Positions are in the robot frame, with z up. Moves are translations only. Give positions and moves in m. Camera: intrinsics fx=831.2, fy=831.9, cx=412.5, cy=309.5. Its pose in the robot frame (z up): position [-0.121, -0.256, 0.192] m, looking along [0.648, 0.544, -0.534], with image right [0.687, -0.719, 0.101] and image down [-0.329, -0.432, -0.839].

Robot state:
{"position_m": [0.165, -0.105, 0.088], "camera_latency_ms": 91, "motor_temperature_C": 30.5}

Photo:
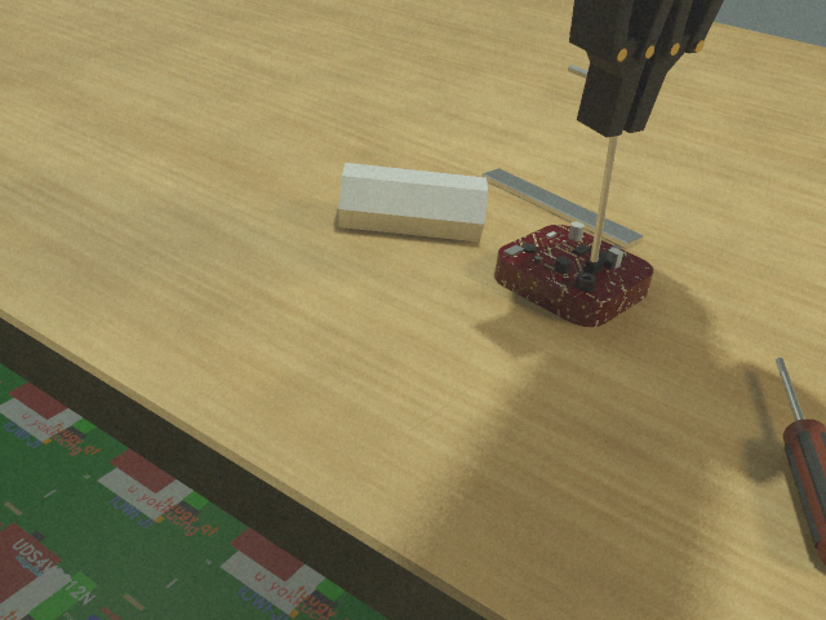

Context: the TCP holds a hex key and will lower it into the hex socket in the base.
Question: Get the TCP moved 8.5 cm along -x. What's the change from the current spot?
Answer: [-0.085, 0.000, 0.000]
